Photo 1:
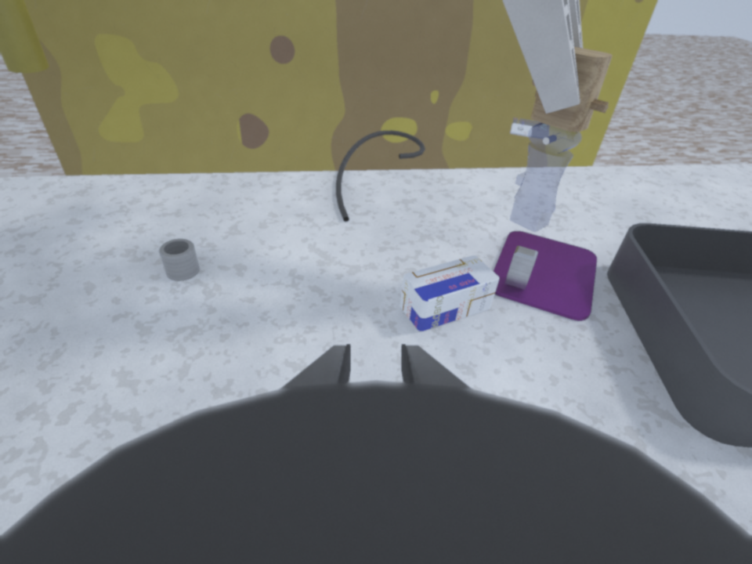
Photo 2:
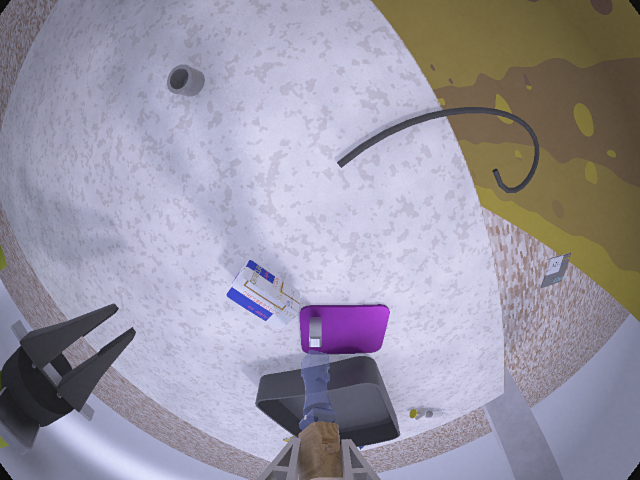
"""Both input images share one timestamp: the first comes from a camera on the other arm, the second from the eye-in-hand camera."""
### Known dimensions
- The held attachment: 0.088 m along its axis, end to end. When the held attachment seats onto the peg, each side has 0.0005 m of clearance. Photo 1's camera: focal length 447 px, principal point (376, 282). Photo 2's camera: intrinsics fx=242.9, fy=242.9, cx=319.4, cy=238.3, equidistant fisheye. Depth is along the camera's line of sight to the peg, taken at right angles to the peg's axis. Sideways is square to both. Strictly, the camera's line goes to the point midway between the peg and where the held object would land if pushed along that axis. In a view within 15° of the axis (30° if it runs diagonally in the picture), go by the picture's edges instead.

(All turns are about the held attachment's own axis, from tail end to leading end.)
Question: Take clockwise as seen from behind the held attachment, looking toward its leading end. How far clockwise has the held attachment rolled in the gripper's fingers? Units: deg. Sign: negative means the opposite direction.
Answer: 24
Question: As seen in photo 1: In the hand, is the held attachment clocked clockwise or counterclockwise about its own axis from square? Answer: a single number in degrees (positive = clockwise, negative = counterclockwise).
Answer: 24
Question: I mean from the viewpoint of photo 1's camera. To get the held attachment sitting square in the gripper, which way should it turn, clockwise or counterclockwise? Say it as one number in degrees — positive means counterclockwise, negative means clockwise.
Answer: 24
